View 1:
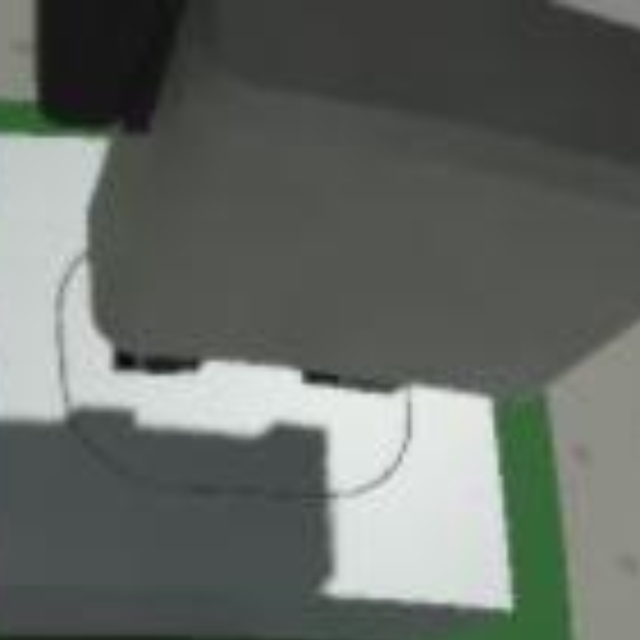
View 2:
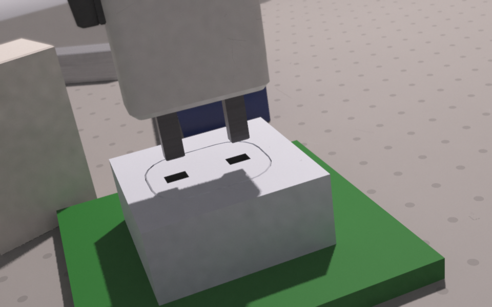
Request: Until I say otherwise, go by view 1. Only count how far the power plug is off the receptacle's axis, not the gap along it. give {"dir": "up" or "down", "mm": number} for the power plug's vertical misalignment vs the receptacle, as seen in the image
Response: {"dir": "down", "mm": 5}
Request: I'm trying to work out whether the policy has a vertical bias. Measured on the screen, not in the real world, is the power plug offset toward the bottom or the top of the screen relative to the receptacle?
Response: Bottom
